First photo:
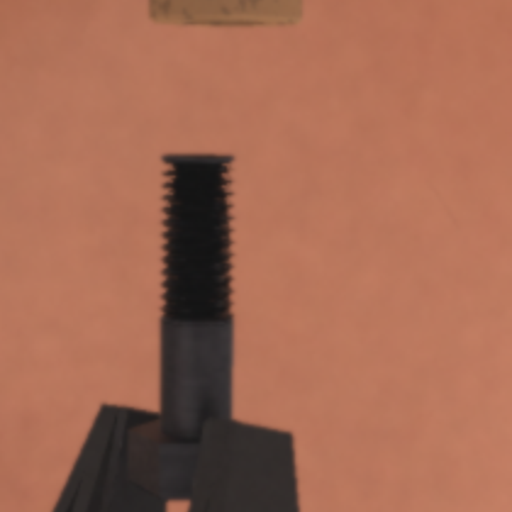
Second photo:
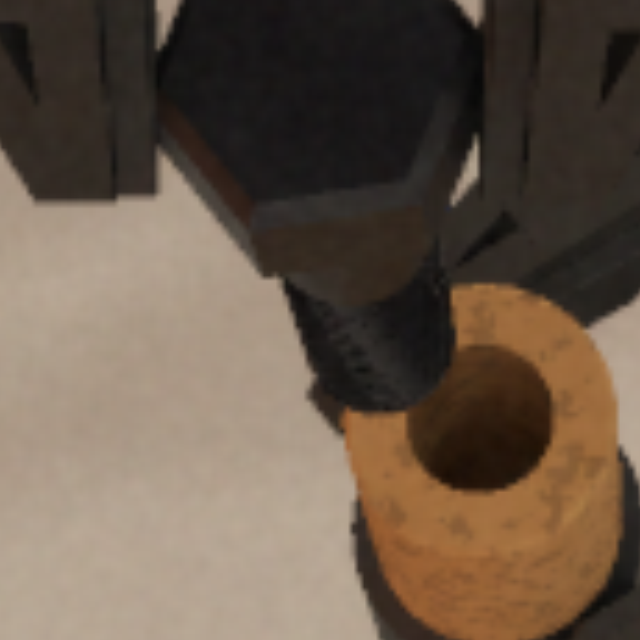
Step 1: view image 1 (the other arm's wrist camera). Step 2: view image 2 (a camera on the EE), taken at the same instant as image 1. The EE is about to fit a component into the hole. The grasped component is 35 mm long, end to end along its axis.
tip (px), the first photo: (198, 155)
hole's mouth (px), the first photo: (225, 23)
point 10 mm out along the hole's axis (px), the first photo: (224, 124)
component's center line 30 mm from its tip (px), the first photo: (196, 439)
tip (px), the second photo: (381, 342)
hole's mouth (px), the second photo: (479, 418)
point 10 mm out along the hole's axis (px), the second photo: (470, 360)
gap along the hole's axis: 13.2 mm
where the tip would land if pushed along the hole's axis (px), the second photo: (400, 420)
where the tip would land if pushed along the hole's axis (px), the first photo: (199, 24)
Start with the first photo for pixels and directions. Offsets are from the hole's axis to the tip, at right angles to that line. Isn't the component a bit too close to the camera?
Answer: No
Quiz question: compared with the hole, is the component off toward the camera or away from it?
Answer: Away from it
